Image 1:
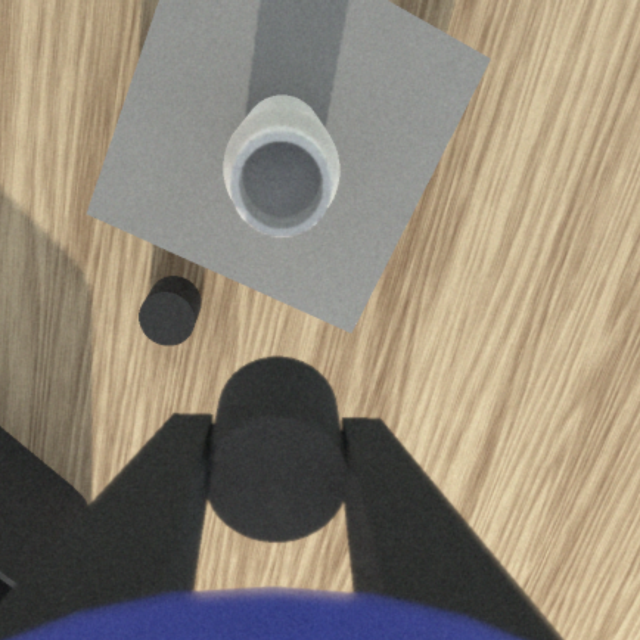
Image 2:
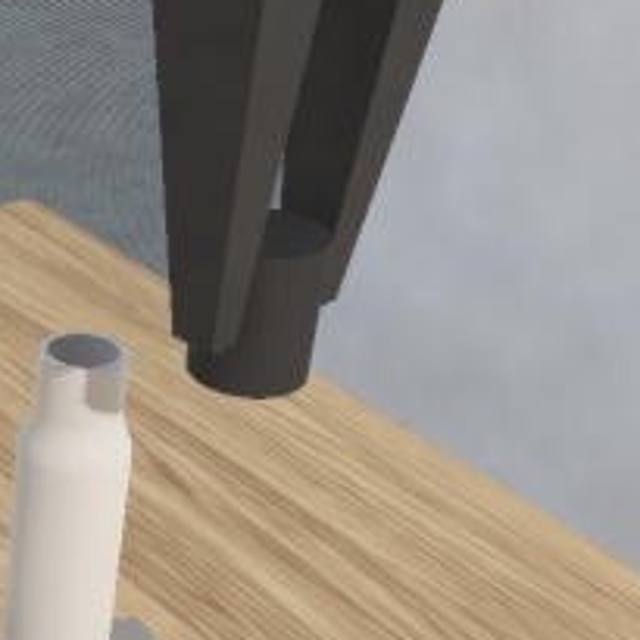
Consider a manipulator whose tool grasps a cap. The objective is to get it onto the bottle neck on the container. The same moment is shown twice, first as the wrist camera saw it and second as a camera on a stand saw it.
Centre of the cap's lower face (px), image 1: (277, 412)
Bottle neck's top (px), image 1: (281, 186)
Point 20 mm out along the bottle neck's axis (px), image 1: (280, 204)
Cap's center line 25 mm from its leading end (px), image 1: (276, 478)
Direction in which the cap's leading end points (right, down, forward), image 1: [-0.05, -0.43, 0.90]
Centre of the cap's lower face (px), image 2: (246, 371)
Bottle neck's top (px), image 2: (83, 350)
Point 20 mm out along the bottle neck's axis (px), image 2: (93, 253)
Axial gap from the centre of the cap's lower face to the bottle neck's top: 11 mm
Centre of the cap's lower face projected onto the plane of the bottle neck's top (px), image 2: (237, 424)
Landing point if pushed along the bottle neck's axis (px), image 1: (278, 390)
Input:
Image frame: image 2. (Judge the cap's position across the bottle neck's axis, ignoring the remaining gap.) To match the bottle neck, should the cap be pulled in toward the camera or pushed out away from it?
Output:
Pushed out
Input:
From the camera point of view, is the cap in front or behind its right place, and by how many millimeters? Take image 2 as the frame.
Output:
In front, 23 mm
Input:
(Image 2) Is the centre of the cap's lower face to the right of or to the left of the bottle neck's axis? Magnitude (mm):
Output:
Right, 30 mm
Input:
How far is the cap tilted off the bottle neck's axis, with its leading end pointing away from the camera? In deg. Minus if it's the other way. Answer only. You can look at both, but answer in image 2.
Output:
0.0
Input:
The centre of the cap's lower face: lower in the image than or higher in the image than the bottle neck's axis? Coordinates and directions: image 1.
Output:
Lower
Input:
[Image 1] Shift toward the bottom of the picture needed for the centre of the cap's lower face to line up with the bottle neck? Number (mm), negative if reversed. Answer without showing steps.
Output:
-38
